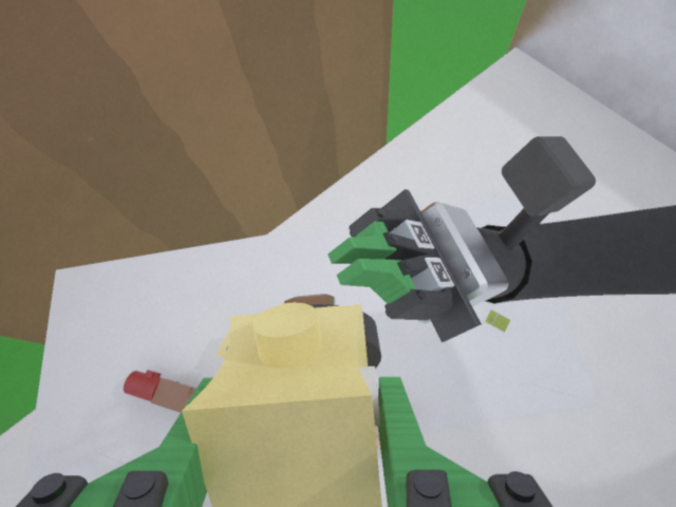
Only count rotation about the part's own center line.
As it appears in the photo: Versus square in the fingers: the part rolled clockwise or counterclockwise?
counterclockwise

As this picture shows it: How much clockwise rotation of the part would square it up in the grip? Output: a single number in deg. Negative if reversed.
5.5
